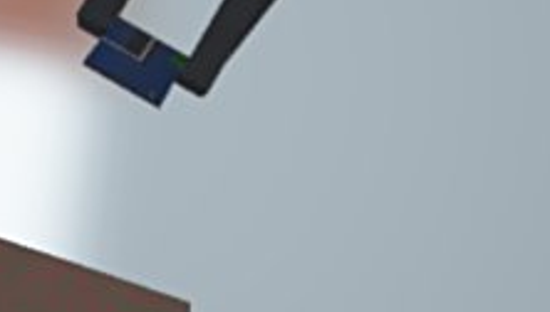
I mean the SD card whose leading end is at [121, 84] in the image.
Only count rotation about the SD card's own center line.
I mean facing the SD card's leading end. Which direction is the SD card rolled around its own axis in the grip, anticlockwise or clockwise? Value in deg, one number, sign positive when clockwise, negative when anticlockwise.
0
